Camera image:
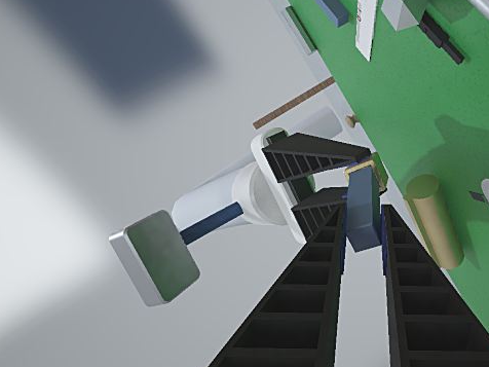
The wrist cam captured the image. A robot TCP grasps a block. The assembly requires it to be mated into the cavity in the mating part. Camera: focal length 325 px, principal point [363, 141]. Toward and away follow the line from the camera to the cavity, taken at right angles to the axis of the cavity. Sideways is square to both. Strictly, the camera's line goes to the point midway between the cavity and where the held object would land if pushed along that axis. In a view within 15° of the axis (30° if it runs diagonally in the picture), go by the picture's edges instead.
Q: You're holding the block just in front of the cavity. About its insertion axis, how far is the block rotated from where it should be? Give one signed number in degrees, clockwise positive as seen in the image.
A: +4°

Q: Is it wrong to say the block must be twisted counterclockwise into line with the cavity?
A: No

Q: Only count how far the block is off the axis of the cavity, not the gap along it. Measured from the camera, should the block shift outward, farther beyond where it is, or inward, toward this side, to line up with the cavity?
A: Outward

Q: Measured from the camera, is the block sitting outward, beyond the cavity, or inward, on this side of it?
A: Inward

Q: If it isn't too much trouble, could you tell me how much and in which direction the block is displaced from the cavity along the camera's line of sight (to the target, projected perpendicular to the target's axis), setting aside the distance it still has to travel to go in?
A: 1.9 mm toward the camera

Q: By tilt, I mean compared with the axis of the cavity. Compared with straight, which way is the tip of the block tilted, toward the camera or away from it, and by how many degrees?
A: Toward the camera, 9°

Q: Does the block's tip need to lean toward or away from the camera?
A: It needs to lean away from the camera.

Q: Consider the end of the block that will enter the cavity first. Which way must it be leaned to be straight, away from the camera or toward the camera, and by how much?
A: Away from the camera, 9°

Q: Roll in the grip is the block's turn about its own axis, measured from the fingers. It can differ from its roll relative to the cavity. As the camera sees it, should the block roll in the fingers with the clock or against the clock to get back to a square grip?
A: with the clock

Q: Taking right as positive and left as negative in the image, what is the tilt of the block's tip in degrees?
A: -13°
